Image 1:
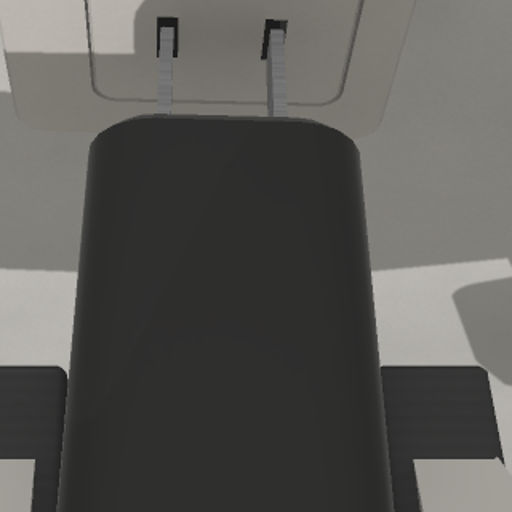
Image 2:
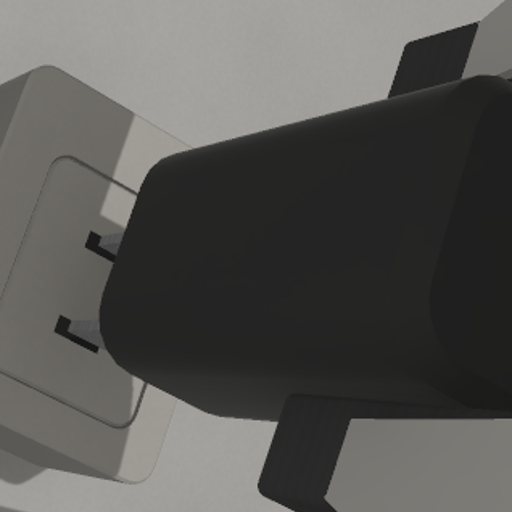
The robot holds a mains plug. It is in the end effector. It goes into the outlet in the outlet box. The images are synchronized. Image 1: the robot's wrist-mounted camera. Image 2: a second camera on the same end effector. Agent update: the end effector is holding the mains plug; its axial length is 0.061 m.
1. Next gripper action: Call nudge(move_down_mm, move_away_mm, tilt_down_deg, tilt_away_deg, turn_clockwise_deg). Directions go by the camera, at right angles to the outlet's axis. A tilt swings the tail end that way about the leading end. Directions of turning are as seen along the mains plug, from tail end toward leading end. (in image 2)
nudge(-0.2, -0.4, 0, 0, 0)
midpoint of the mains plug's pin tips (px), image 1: (220, 43)
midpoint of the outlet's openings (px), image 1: (220, 39)
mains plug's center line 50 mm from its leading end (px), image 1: (221, 466)
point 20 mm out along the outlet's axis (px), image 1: (221, 179)
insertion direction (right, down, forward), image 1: [0.03, -0.81, 0.59]
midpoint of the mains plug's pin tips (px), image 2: (101, 292)
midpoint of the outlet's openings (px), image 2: (93, 291)
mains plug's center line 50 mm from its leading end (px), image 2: (427, 266)
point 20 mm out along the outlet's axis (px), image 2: (192, 283)
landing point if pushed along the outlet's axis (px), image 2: (96, 293)
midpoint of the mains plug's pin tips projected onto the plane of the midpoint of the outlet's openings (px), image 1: (220, 36)
